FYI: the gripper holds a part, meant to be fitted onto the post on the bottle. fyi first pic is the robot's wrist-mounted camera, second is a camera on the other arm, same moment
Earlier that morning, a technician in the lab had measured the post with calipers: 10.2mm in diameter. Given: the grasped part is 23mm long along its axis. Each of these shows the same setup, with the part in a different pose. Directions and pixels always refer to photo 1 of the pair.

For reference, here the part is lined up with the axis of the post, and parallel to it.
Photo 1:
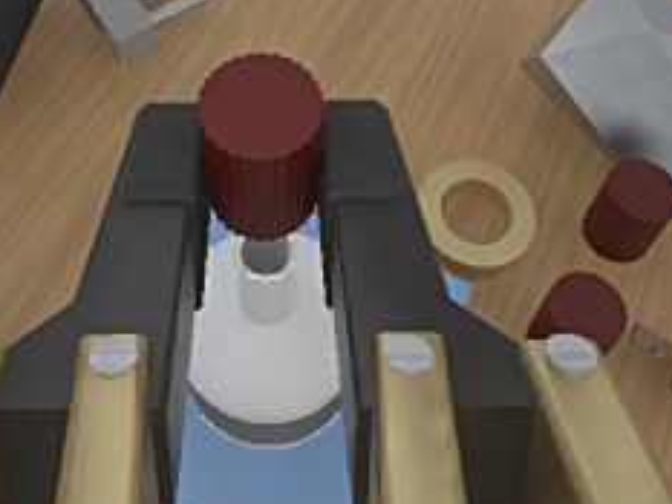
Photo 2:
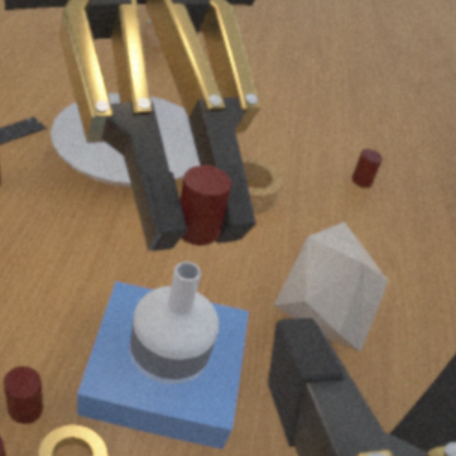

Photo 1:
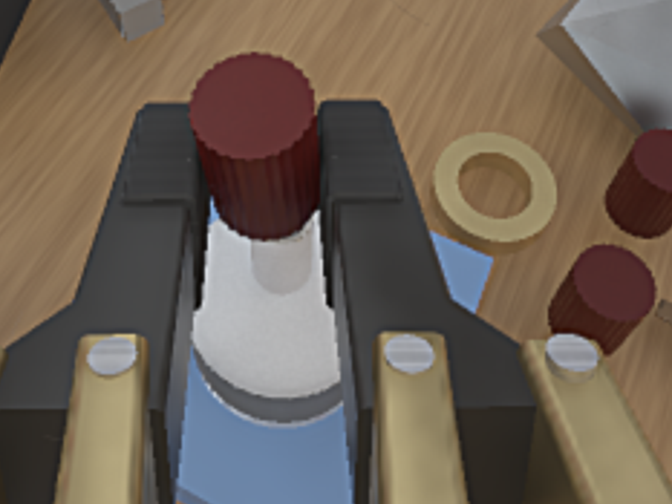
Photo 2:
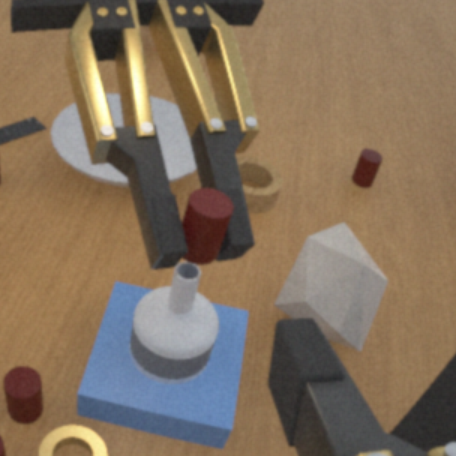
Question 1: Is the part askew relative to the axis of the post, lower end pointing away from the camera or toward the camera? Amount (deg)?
0 degrees
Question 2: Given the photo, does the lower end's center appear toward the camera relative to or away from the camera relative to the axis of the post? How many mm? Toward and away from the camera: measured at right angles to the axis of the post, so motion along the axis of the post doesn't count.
toward, 1.2 mm
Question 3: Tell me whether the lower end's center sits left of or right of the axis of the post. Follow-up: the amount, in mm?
left, 2.2 mm

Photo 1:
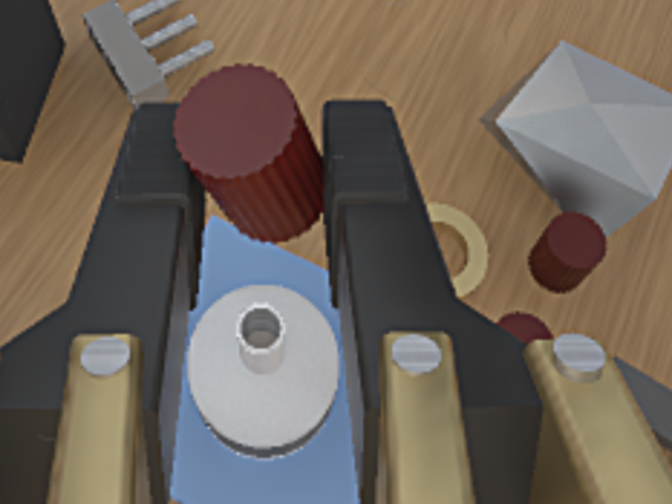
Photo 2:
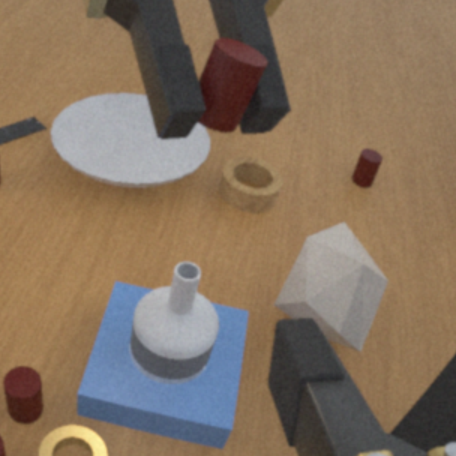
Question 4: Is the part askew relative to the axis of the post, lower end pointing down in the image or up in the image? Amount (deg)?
down, 1 degree
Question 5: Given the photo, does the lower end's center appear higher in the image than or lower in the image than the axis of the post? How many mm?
higher, 1.7 mm
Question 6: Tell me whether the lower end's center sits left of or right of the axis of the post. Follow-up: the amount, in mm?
right, 3.6 mm

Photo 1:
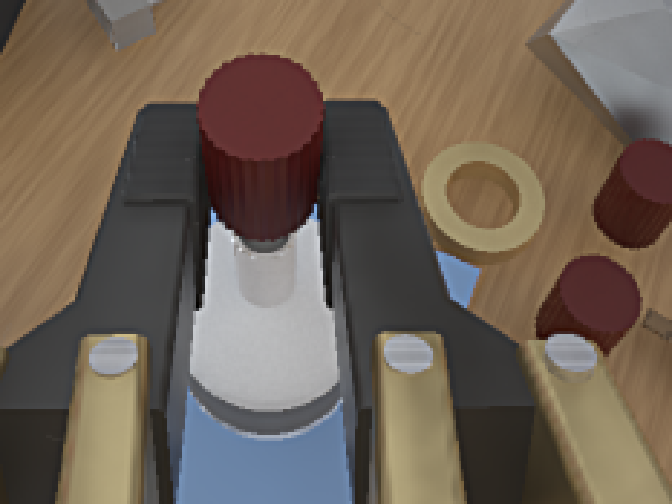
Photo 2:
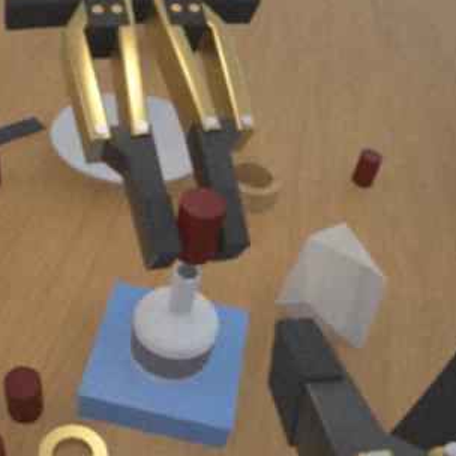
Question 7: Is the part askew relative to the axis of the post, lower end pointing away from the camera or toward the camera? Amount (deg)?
0 degrees
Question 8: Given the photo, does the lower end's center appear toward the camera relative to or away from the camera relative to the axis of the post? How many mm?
away, 0.4 mm
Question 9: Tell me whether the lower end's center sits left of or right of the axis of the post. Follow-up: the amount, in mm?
0.0 mm

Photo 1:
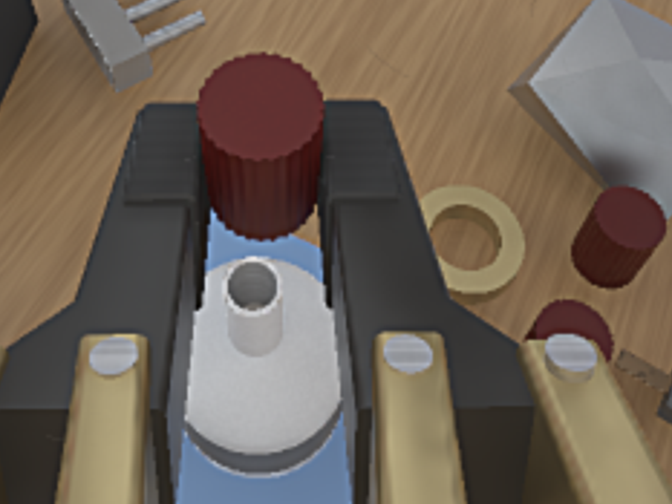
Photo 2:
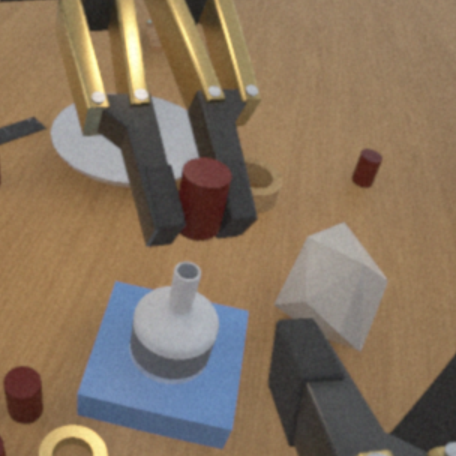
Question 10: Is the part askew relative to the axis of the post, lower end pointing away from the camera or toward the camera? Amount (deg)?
0 degrees
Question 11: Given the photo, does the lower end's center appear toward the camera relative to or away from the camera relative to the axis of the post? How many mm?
away, 3.2 mm
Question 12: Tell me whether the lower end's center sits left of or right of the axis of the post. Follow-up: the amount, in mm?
right, 2.5 mm
